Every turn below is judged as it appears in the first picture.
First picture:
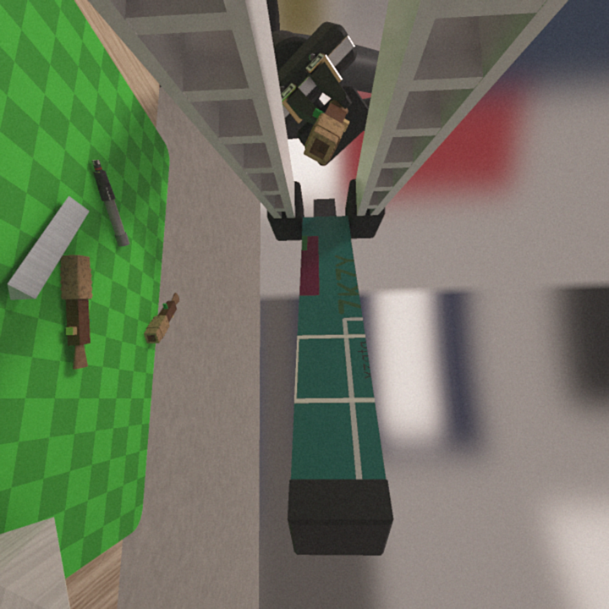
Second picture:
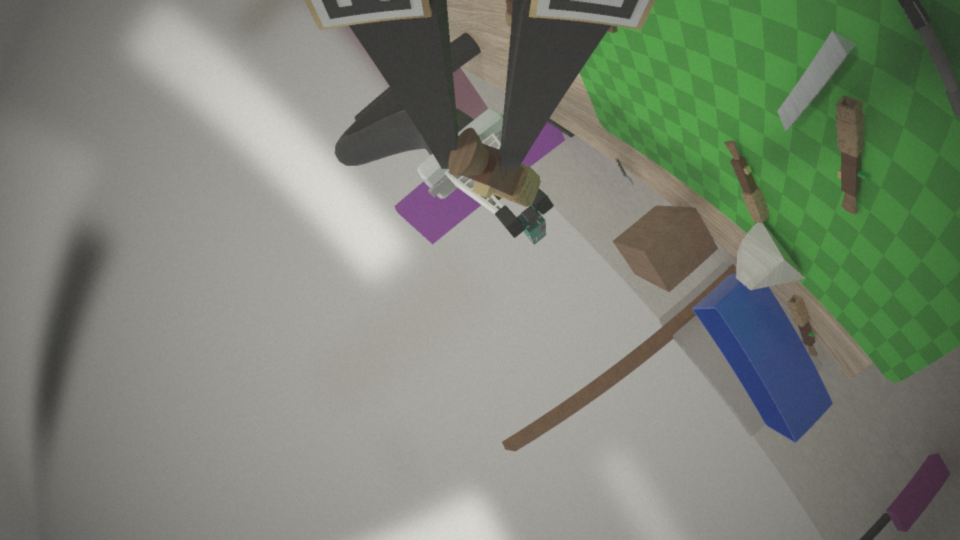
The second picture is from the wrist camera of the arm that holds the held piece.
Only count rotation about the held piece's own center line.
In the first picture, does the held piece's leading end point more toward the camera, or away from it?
toward
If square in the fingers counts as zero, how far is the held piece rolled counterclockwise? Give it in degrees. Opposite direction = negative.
23
